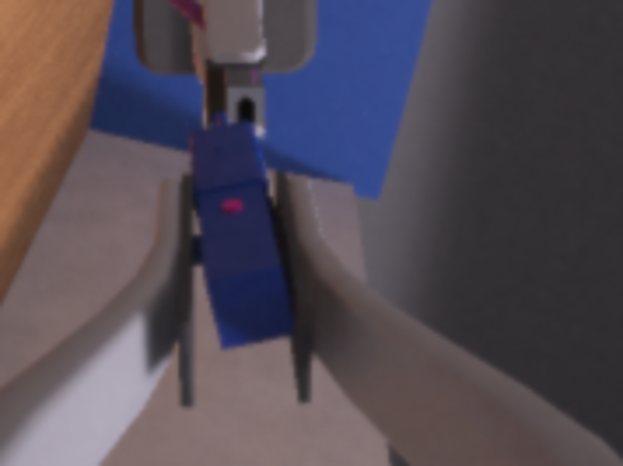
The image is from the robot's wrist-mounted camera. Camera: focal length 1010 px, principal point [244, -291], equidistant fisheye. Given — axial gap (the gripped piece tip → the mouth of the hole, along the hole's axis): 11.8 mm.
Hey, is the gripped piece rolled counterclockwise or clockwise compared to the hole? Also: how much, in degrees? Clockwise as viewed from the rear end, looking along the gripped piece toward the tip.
Unclear from this view: somewhere between 5° clockwise and 23° counterclockwise. I'd look again from closer, or from another side.
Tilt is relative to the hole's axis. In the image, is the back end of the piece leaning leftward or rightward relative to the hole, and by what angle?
Rightward, 2°
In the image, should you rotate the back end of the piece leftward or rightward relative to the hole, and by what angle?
Leftward, 2°
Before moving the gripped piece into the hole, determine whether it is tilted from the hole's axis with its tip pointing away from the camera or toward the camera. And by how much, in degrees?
Away, 6°
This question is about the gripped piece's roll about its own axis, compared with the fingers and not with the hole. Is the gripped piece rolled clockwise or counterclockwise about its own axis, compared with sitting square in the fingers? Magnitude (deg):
Unclear from this view: somewhere between 4° counterclockwise and 32° counterclockwise. A closer look or another angle would help.
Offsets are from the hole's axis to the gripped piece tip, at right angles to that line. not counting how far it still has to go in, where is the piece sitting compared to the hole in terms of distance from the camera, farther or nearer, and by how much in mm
nearer, 3 mm
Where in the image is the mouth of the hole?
[245, 113]
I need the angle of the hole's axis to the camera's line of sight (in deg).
22°
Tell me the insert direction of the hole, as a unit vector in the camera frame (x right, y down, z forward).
[-0.04, 0.02, 1.00]
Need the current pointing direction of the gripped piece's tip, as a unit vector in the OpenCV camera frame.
[-0.06, 0.12, 0.99]
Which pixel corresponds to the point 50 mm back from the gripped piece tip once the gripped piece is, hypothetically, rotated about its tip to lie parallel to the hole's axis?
[229, 276]
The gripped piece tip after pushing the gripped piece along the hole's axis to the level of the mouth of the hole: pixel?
[221, 102]
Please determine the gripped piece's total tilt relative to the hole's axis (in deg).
6°
